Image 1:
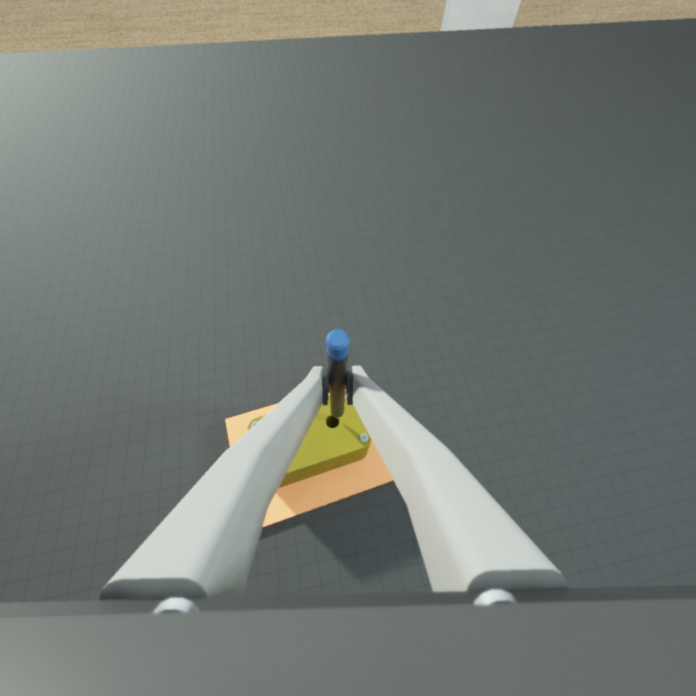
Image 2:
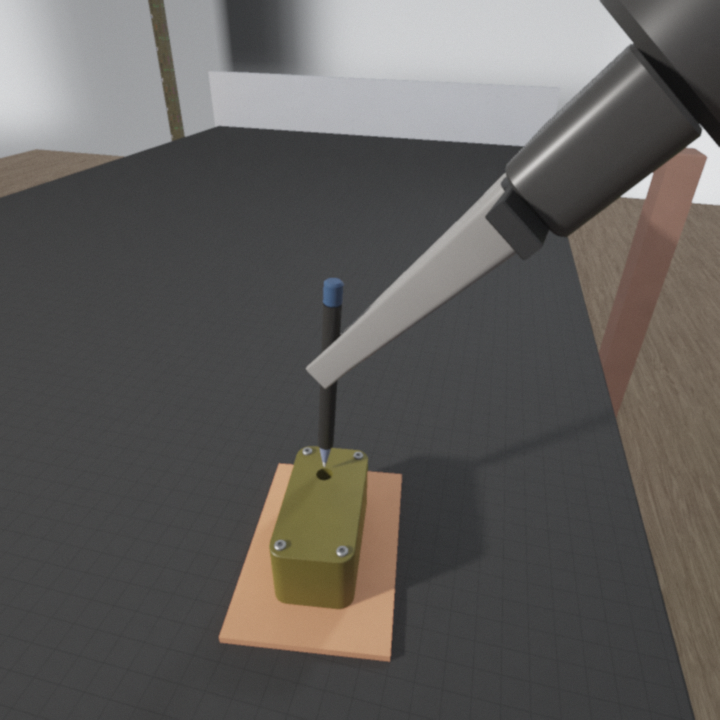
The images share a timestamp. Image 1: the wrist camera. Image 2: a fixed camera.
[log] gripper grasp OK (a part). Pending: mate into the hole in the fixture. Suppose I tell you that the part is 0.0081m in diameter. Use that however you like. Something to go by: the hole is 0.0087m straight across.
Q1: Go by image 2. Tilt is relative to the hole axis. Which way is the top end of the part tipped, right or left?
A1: It's tipped right.

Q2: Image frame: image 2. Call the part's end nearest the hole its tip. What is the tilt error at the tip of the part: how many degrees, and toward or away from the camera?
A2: 2° away from the camera

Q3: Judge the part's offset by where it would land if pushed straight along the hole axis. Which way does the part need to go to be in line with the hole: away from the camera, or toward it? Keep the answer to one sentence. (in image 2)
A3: It needs to go toward the camera.
